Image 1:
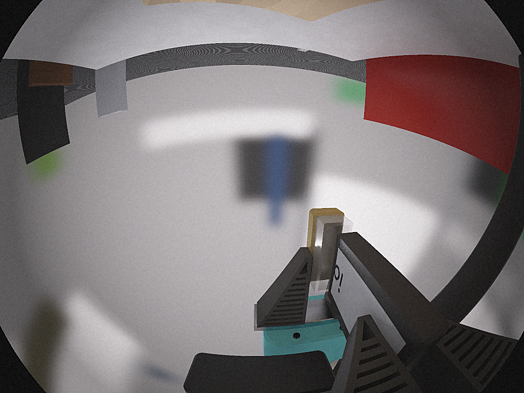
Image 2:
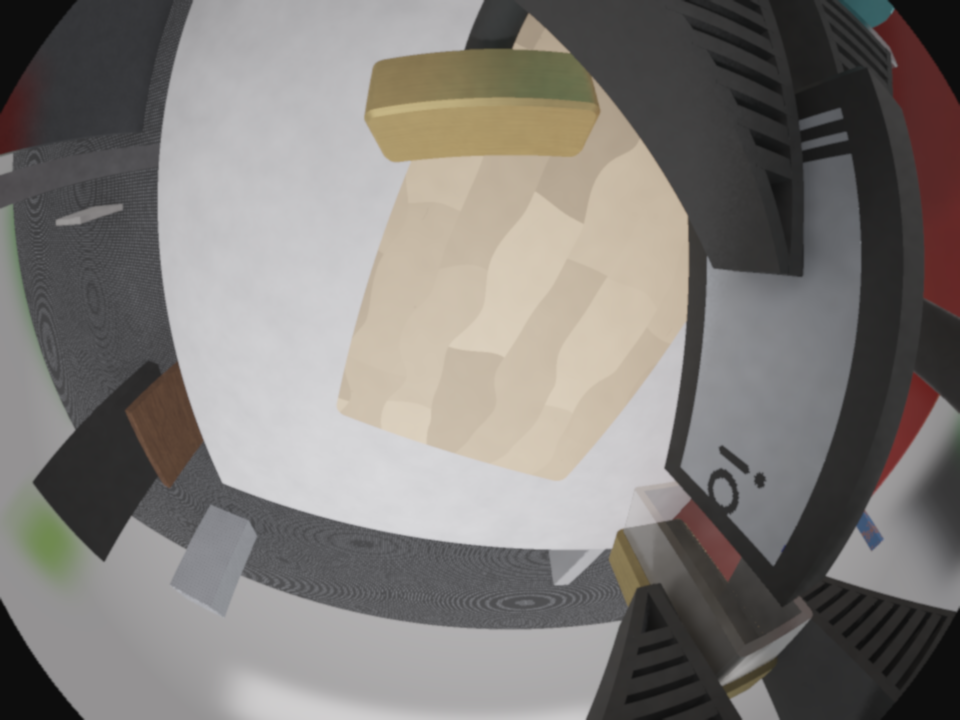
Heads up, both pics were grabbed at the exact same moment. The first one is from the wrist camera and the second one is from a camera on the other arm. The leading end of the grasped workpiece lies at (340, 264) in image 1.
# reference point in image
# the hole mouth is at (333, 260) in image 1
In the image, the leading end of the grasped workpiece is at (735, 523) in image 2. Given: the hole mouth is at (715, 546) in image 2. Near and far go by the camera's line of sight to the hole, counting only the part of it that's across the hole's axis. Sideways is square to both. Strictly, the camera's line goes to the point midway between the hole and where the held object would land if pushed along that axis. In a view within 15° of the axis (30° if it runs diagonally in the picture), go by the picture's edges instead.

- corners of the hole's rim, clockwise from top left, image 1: (327, 226), (349, 225), (337, 287), (317, 290)
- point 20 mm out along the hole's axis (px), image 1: (348, 281)
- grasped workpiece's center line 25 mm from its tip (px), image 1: (360, 295)
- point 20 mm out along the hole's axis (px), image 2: (753, 450)
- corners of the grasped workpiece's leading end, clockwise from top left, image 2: (670, 475), (700, 468), (811, 581), (779, 603)
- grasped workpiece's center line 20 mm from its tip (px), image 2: (770, 422)
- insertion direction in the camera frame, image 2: [0.00, 0.98, 0.22]
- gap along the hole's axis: 5 mm
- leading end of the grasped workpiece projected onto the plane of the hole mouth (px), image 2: (726, 543)
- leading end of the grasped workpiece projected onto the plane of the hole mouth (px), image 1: (337, 260)
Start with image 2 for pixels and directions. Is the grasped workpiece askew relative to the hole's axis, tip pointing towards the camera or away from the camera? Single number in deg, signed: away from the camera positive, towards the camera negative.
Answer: 2
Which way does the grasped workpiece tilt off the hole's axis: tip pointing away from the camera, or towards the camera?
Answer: away
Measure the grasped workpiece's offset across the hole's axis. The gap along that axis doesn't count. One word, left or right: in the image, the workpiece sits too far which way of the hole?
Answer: right
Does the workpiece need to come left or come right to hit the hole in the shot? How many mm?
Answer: Left, 2 mm
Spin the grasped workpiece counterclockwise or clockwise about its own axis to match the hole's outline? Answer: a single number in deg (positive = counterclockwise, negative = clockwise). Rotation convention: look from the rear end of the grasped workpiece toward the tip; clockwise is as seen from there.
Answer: -2
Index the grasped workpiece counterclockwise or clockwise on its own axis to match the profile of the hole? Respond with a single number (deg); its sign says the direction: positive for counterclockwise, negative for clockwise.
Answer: -2
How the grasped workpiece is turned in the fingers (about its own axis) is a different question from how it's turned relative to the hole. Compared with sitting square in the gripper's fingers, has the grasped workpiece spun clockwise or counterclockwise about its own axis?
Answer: counterclockwise
